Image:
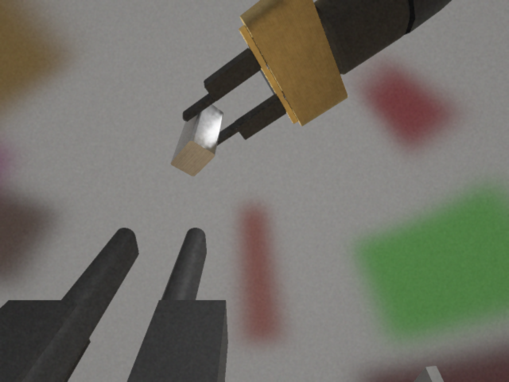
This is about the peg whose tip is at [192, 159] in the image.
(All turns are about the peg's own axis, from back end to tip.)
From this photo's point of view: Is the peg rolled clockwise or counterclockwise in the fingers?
counterclockwise
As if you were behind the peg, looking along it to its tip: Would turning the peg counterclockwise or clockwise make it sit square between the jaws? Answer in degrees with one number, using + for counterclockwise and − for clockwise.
19
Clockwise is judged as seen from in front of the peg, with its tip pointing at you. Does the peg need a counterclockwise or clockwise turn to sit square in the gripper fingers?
clockwise
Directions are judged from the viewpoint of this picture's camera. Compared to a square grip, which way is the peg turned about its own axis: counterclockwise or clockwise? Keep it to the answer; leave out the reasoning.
counterclockwise
